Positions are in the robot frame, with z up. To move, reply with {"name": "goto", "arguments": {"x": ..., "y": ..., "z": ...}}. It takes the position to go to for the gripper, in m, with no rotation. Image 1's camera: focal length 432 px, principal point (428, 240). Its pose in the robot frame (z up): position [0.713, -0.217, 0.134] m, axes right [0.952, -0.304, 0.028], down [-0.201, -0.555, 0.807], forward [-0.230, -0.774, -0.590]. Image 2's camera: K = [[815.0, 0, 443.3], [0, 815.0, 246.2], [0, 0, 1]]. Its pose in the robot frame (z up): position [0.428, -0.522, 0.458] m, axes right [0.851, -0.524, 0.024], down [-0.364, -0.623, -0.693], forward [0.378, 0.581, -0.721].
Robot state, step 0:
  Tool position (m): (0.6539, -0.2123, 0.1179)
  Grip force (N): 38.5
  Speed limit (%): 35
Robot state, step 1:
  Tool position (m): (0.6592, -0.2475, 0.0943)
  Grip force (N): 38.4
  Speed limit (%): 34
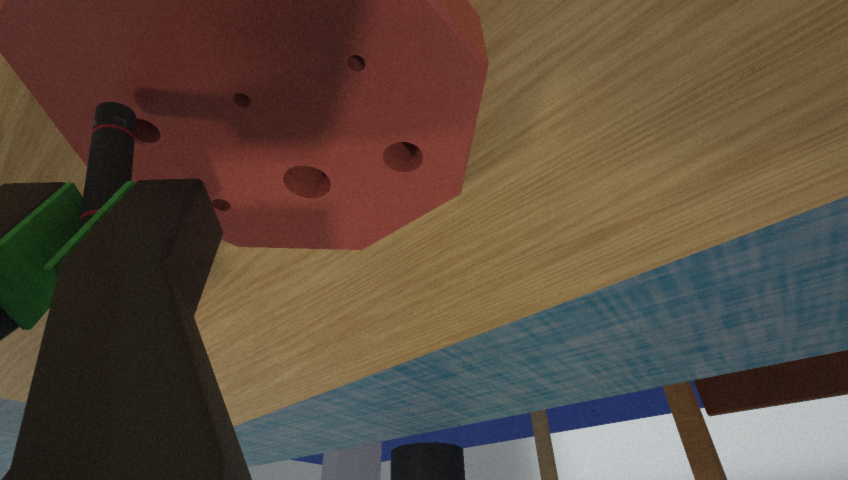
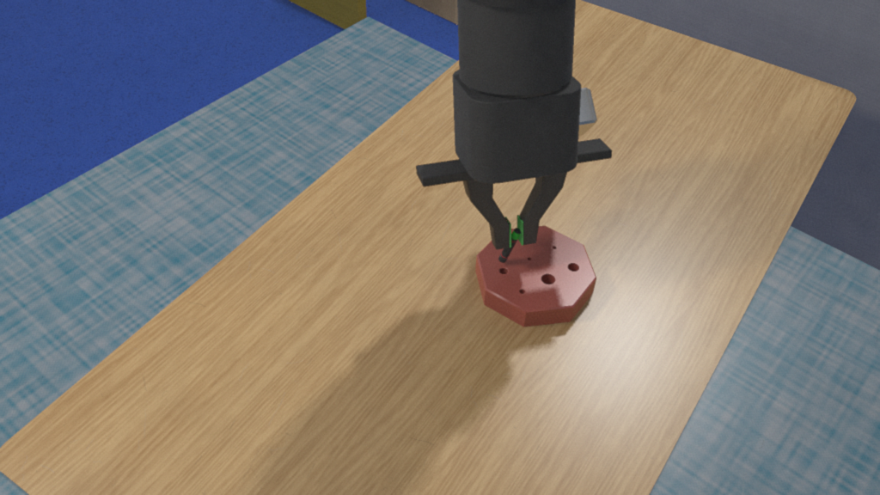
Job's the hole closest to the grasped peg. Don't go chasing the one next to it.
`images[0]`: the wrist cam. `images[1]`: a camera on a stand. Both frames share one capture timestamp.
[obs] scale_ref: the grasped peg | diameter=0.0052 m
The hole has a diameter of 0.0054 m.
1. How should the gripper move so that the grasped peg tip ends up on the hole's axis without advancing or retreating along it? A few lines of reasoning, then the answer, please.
Now at (0.6592, -0.2475, 0.0943)
Move by (-0.0025, -0.0059, 0.0000)
x: 0.6592 - 0.0025 = 0.6567
y: -0.2475 - 0.0059 = -0.2534
z: 0.0943 + 0.0000 = 0.0943
=> {"name": "goto", "arguments": {"x": 0.6567, "y": -0.2534, "z": 0.0943}}

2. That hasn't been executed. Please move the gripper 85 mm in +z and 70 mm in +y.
{"name": "goto", "arguments": {"x": 0.6592, "y": -0.1775, "z": 0.1793}}

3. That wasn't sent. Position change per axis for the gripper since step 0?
(0.0053, -0.0352, -0.0236)

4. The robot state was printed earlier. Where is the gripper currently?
(0.6592, -0.2475, 0.0943)
